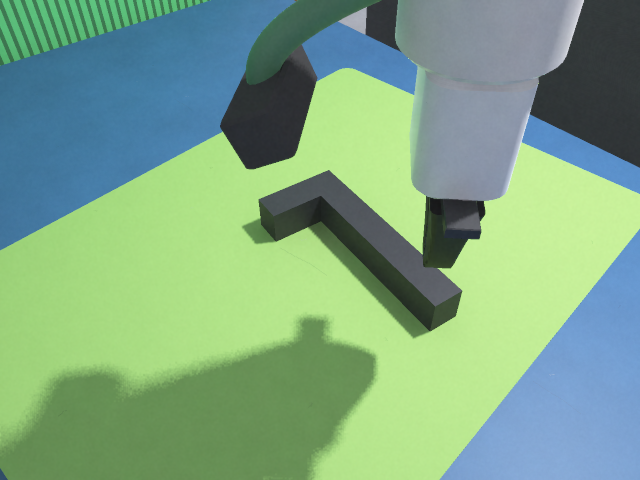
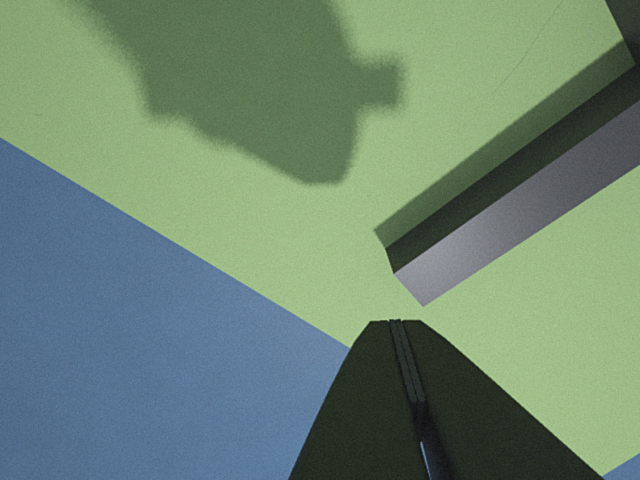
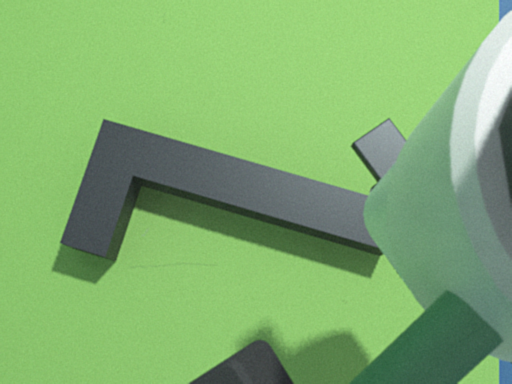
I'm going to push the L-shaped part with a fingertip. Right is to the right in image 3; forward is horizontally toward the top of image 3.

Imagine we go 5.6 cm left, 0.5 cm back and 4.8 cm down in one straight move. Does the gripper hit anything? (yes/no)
no
